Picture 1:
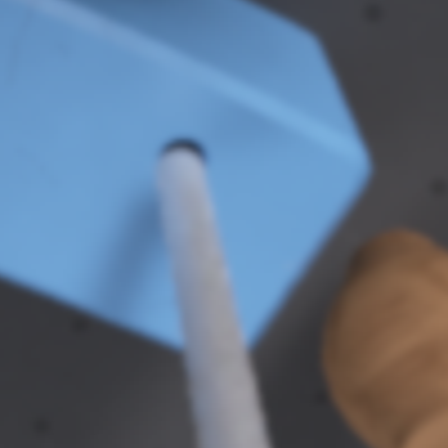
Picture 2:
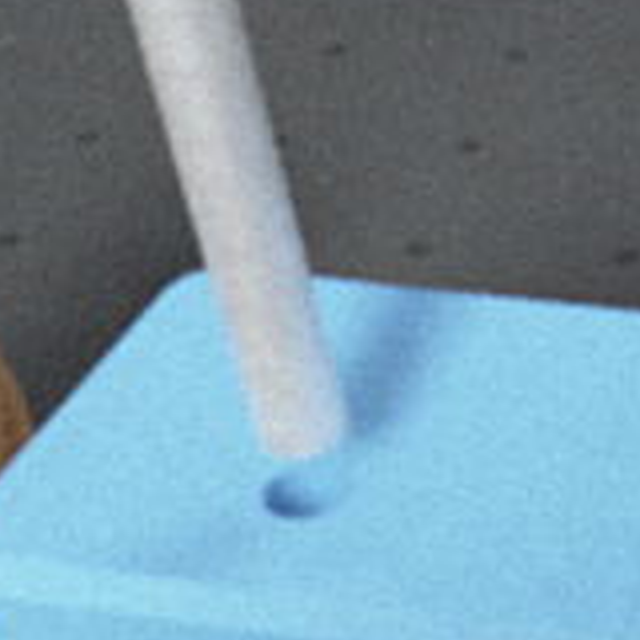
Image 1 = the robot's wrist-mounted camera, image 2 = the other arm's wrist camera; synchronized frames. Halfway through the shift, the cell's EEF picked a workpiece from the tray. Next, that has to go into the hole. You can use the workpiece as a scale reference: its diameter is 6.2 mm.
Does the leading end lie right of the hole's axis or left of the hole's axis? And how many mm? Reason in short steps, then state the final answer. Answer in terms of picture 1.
Leading end at [179, 170], hole at [183, 159]
Gap along the axis ≈ 5.9 mm
Pushed straight in, it lands at [177, 153]
Its miss has a component of 4.9 px left
Scale that way ≈ 7.43 px/mm
Offset = 4.9 / 7.43 = 0.7 mm
Final answer: Left, 0.7 mm

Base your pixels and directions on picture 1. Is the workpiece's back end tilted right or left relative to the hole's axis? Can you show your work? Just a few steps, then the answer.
Leading end at [179, 170]
50 mm back along its center line: [222, 390]
If it were straight, that would be at [200, 385]
The difference has a component of 21.9 px right
At about 10.25 px/mm, that's 21.9 / 10.25 = 2.1 mm
Its back end leans asin(2.1 / 50) = 2° that way, so its leading end points left
Final answer: Right

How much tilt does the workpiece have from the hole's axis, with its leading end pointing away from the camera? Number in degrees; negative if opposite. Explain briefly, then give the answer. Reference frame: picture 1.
If it were straight, the workpiece would be seen about 25° from end-on
It's seen about 26° from end-on
Its back end leans 26 - 25 = 1° away from the camera, so its leading end points toward the camera
Final answer: -1

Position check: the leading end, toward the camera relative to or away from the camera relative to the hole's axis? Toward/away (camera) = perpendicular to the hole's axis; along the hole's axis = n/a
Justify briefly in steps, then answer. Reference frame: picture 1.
Picture 1: leading end at [179, 170], hole at [183, 159]
Picture 2: leading end at [304, 431], hole at [307, 491]
Let g be the gap along the axis, d the offset away from picture 1's camera, and s the offset to the right in picture 1
s ≈ -0.7 mm
In picture 1 it looks 1.4 mm out along the axis: 0.41 g + 0.91 d = 1.4
In picture 2 it looks 4.2 mm out along the axis: 0.81 g + 0.58 d - 0.02 s = 4.2
Solving: g = 6.0 mm, d = -1.2 mm
Final answer: Toward

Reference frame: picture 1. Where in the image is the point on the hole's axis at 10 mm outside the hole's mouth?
[186, 191]

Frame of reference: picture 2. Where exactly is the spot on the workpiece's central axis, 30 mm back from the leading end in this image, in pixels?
[194, 44]

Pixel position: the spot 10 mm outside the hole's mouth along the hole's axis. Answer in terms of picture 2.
[281, 377]

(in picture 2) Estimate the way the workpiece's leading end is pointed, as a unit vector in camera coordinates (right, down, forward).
[0.07, 0.80, 0.60]

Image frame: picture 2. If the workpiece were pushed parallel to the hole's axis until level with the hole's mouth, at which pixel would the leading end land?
[319, 497]
